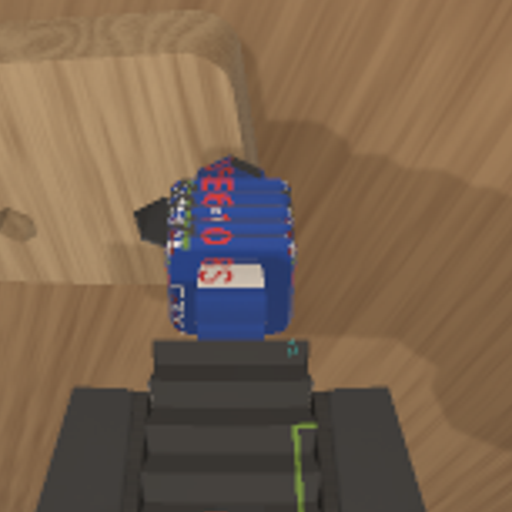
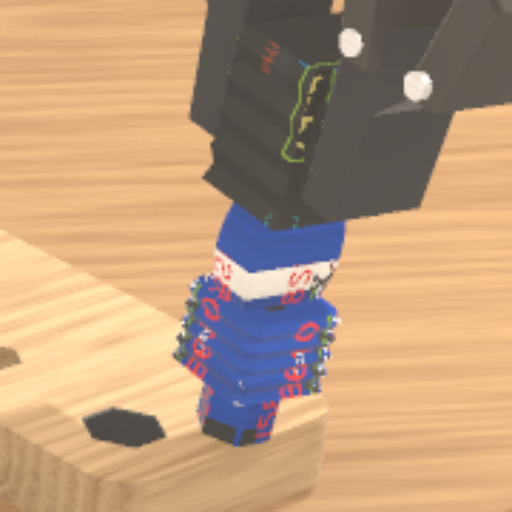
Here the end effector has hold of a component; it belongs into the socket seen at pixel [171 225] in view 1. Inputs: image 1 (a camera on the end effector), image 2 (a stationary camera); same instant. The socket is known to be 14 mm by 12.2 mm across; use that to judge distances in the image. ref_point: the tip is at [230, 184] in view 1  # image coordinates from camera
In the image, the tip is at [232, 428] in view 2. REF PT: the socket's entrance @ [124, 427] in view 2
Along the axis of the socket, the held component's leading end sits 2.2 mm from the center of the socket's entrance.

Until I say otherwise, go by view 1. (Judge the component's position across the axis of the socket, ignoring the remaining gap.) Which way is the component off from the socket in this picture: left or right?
right
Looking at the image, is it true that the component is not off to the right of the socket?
No
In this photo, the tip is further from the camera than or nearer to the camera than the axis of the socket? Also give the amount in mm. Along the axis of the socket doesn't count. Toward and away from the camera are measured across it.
15.1 mm nearer
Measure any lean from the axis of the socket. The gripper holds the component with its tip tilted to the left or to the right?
The tip is tilted to the left.
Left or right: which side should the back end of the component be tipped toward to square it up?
Left
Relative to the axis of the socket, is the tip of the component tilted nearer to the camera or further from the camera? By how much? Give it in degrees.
4.8° further
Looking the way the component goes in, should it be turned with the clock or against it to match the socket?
Against it
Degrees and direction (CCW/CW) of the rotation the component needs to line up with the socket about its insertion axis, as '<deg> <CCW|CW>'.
7.8 CCW
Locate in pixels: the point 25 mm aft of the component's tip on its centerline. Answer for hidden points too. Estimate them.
[230, 289]
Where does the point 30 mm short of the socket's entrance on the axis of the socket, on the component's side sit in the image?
[142, 356]
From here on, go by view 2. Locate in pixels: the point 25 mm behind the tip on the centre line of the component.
[265, 300]
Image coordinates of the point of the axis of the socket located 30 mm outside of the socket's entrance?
[140, 268]
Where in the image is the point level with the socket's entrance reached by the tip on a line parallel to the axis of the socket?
[230, 439]
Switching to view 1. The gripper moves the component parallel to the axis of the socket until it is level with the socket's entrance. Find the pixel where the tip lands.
[232, 175]
